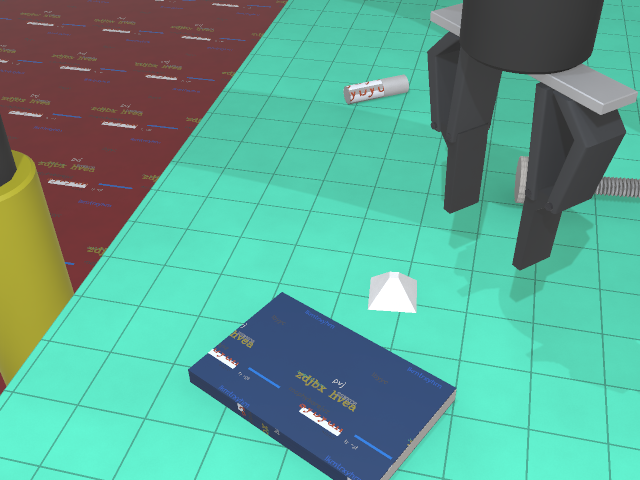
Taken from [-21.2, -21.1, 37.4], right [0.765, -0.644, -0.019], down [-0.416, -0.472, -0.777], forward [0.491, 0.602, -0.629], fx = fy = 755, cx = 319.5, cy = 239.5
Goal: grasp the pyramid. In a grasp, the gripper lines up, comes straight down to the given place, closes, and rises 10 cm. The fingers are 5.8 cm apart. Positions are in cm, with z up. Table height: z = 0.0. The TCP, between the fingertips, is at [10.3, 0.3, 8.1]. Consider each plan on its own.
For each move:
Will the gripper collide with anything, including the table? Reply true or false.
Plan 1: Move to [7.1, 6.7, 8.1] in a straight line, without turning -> false
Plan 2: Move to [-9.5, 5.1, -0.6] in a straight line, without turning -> true
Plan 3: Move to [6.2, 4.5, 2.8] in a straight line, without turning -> false
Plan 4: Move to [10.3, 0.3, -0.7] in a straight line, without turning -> true
